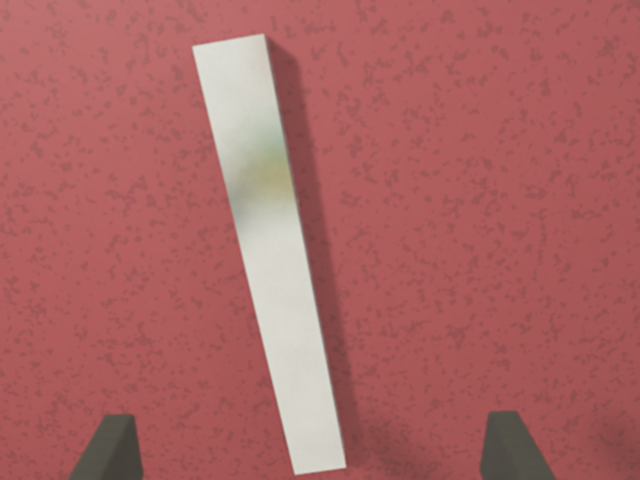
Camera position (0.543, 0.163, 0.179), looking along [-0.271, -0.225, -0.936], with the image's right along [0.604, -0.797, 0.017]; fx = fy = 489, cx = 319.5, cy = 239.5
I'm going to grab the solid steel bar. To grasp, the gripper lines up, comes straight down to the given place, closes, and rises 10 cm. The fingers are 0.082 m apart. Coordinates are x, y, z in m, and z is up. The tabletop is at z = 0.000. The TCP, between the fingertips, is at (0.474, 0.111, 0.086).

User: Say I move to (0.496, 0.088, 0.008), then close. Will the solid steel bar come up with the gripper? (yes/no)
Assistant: no

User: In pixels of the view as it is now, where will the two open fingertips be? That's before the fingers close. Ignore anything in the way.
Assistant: (287, 285) and (498, 284)

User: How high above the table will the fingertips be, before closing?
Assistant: 0.008 m
